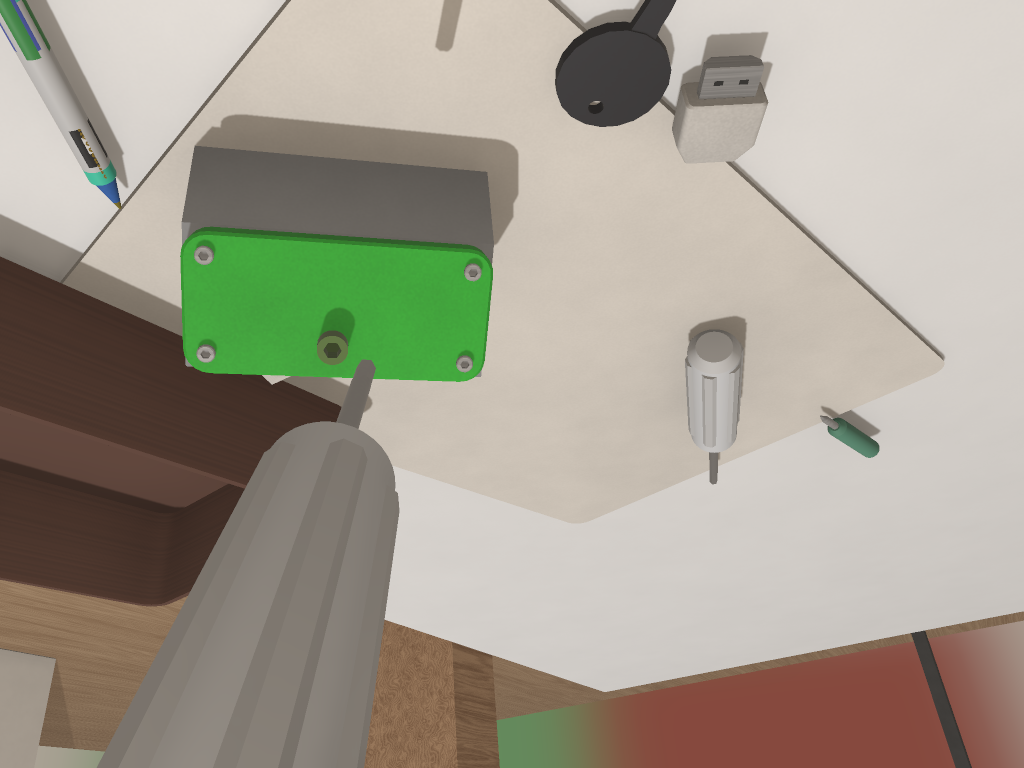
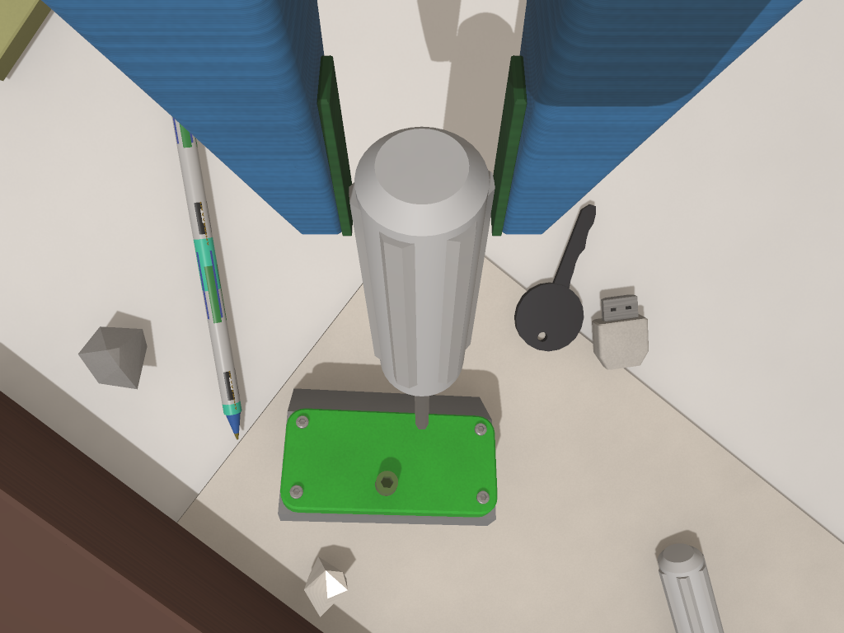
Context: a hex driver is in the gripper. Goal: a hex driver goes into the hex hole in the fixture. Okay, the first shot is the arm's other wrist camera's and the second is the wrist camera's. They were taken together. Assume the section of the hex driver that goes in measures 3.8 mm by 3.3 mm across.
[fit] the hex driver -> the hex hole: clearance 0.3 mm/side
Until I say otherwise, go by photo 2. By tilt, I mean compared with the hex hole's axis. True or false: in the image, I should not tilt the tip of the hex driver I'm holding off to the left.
False
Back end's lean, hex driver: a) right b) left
b
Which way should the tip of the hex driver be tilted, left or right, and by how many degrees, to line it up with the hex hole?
Left, 7 degrees
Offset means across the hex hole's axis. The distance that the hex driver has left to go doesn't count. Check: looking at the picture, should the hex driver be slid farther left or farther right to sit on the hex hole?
Farther left
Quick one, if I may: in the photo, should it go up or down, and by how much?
Down, 9 mm
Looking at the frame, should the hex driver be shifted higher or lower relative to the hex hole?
Lower
